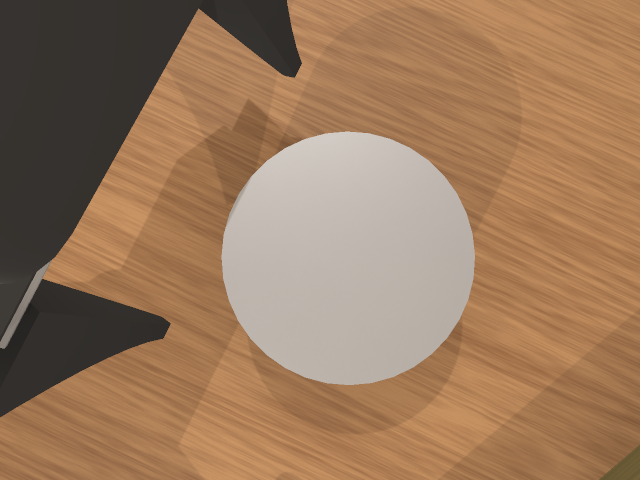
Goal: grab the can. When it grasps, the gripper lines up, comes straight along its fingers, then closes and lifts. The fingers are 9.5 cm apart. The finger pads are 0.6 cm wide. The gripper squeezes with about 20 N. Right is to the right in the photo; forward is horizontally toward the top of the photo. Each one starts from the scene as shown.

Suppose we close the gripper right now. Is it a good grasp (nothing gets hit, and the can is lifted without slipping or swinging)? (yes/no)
no

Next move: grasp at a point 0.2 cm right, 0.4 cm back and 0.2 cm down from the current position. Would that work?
No
